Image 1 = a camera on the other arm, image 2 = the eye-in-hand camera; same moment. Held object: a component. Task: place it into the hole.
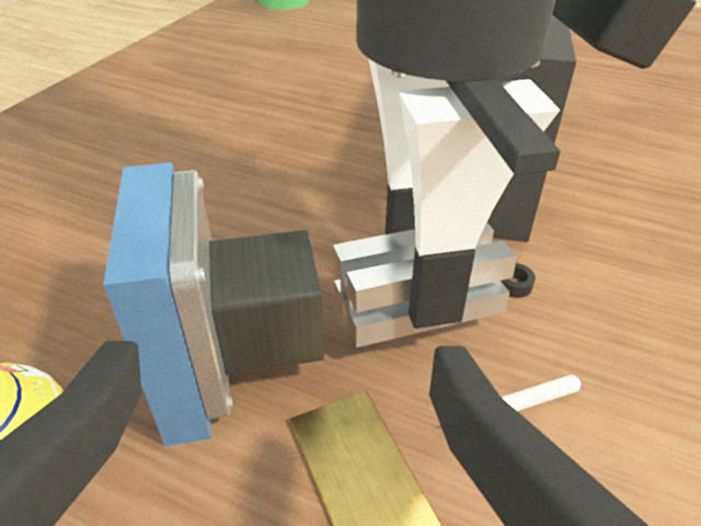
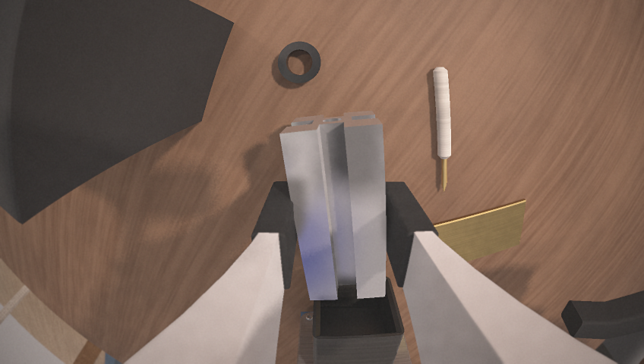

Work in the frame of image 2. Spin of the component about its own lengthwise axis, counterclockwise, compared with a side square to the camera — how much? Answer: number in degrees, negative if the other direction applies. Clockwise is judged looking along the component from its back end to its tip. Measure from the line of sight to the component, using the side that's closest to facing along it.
-3
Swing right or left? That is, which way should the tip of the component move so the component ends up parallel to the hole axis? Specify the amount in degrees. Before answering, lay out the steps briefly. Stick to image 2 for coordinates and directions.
Tip at (347, 274)
50 mm back along its center line: (337, 166)
If it were straight, that would be at (353, 166)
The difference has a component of 16.0 px left
At about 2.81 px/mm, that's 16.0 / 2.81 = 5.7 mm
Its back end leans asin(5.7 / 50) = 7° that way, so its tip points right
Answer: left, 7°
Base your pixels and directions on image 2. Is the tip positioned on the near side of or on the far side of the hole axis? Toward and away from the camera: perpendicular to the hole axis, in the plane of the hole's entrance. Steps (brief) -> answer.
Image 2: tip at (347, 274), hole at (355, 304)
Image 1: tip at (344, 295), hole at (315, 294)
Let g be the gap along the axis, d the offset away from image 2's camera, and s the offset to the right in image 2
s ≈ -4.9 mm
In image 2 it looks 12.9 mm out along the axis: 0.68 g + 0.73 d + 0.02 s = 12.9
In image 1 it looks 11.6 mm out along the axis: 1.0 g - 0.05 d + 0.07 s = 11.6
Solving: g = 12.3 mm, d = 6.4 mm
Answer: far side
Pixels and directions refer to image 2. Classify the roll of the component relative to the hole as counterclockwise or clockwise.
clockwise
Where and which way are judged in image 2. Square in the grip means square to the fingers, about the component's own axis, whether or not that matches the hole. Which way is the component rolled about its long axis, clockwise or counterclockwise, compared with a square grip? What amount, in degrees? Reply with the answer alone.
clockwise, 4°
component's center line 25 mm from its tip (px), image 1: (402, 283)
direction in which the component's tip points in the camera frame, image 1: [-0.95, 0.19, -0.23]
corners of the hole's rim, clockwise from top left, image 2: (320, 281), (384, 280), (397, 329), (319, 333)
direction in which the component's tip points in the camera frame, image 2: [0.12, 0.92, 0.37]
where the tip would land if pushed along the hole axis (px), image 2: (346, 294)
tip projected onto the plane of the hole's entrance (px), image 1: (314, 299)
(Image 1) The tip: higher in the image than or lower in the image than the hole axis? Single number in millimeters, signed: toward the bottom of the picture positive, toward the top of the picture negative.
2.1
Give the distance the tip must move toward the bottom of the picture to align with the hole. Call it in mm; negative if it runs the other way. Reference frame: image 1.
-2.1
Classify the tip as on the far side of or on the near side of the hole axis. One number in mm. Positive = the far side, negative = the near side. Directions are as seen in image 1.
7.7
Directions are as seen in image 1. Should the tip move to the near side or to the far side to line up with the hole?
near side
